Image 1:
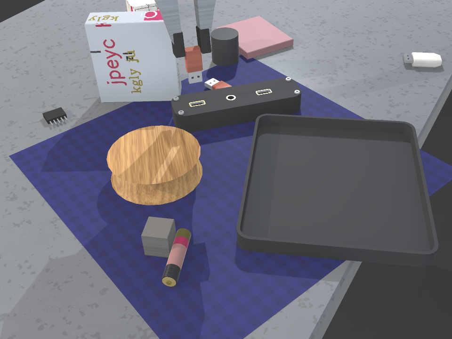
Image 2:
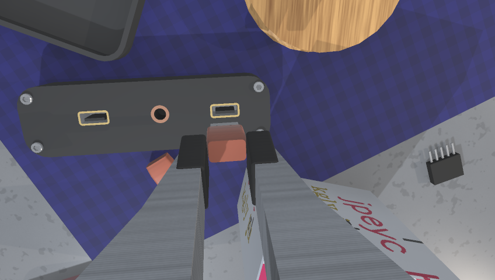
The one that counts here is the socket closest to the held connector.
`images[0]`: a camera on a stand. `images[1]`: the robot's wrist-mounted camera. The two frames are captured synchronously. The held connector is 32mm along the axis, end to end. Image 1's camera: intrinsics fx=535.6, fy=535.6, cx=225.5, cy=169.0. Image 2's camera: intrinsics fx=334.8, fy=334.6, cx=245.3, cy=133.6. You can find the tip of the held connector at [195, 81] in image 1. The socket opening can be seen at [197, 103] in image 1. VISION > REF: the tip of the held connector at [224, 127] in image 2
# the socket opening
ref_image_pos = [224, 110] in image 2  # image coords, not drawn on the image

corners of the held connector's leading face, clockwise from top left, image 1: [188, 81], [201, 79], [202, 81], [189, 84]
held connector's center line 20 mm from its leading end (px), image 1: [193, 61]
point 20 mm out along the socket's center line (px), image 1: [195, 84]
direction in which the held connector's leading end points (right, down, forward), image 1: [0.05, 0.76, 0.65]
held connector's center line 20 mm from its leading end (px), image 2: [226, 140]
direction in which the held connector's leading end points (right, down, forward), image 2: [-0.09, -0.27, 0.96]
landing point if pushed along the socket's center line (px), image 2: [223, 117]
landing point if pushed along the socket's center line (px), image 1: [197, 101]

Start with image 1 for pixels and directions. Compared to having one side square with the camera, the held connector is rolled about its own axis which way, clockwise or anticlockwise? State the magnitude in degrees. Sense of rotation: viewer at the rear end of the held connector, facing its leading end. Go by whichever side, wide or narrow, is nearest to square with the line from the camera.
Unclear from this view: probably between 18° clockwise and 15° anticlockwise. A closer look or another angle would help.

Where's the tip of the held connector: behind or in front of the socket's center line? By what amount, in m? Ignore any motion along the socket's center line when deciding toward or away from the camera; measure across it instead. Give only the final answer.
0.0035 m behind

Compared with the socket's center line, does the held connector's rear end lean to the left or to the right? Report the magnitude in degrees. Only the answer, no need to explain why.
1° left

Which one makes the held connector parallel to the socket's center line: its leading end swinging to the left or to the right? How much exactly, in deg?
1° left

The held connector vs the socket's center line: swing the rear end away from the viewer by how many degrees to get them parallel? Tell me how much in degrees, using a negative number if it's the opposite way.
0
